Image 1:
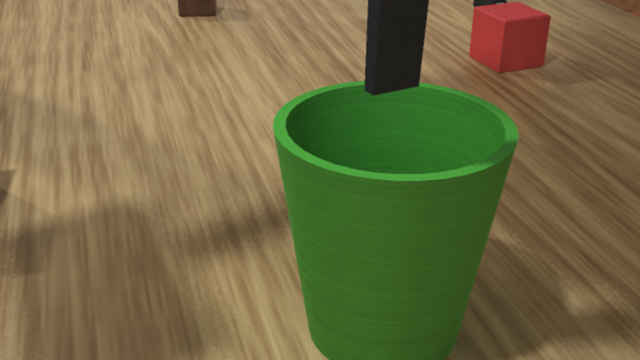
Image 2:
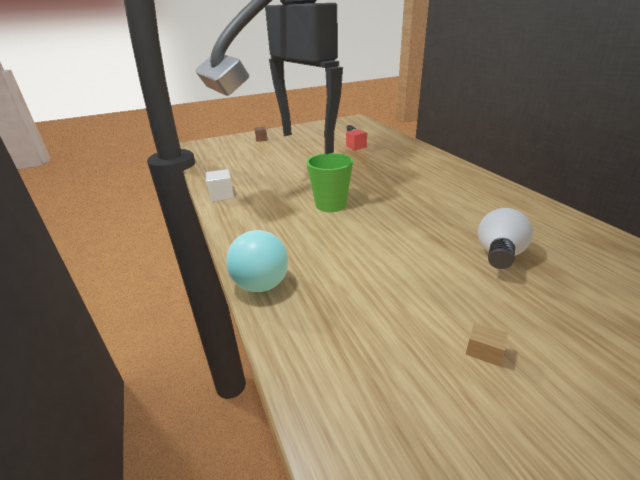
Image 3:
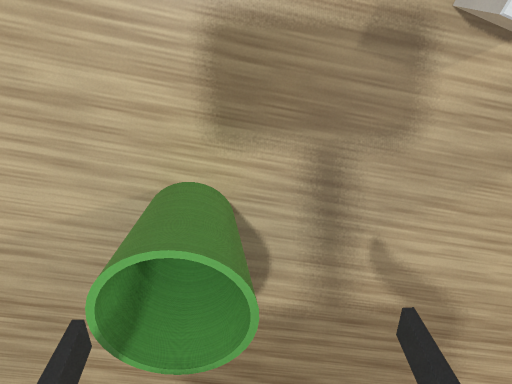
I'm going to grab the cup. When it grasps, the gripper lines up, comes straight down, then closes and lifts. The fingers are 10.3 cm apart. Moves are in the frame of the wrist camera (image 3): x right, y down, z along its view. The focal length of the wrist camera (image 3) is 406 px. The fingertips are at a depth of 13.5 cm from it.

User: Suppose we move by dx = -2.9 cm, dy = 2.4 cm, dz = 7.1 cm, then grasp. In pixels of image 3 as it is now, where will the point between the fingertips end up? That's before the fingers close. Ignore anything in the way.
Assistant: [192, 328]

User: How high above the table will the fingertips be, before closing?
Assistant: 4.4 cm

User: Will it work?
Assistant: No

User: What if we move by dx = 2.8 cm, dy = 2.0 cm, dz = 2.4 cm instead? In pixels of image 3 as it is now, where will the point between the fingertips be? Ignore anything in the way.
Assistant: [317, 358]

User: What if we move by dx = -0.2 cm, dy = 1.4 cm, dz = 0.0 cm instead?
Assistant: [238, 370]

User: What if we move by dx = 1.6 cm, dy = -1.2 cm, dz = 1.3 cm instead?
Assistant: [290, 282]
